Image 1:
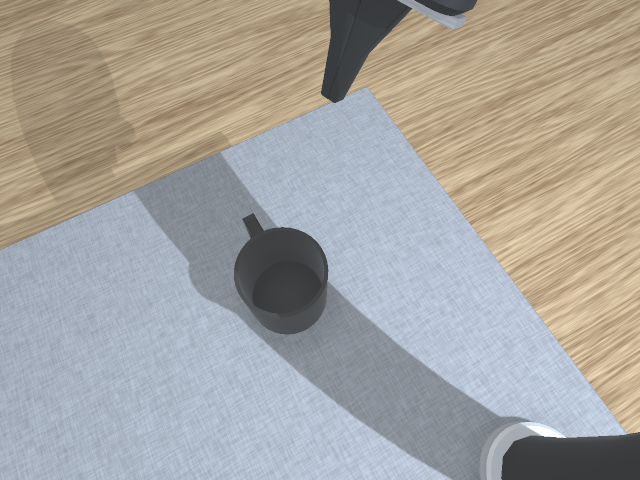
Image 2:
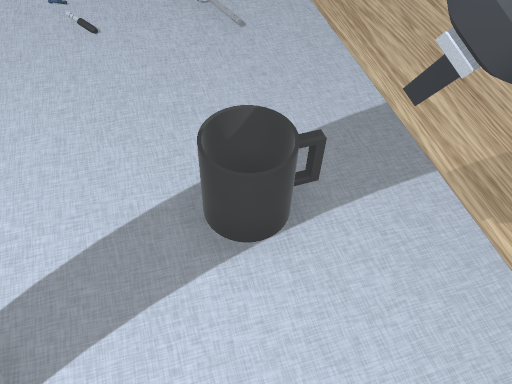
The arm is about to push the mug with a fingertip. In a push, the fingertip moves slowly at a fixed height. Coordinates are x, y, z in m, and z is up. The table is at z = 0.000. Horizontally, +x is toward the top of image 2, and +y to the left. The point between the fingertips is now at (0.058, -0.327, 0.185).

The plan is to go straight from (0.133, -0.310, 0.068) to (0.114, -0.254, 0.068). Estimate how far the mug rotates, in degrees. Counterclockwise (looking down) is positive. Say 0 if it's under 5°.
-14
